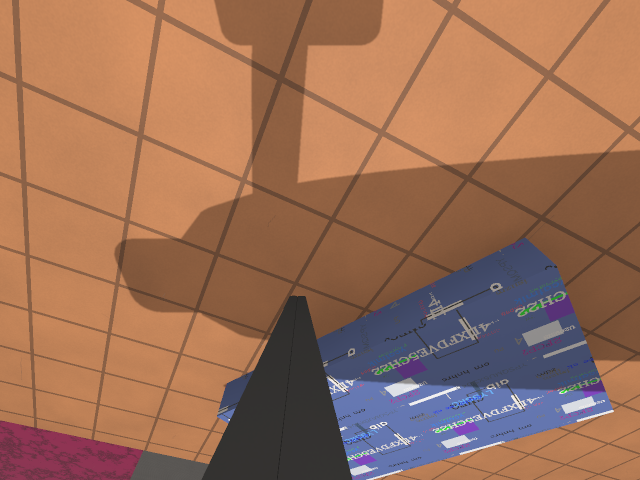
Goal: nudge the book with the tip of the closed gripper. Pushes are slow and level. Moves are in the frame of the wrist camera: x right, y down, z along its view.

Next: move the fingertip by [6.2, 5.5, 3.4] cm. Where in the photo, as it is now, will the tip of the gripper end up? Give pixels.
[415, 390]

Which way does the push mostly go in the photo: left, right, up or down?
right

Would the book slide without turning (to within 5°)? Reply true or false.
false

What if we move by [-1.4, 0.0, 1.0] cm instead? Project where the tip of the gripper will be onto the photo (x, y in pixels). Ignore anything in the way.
[270, 298]
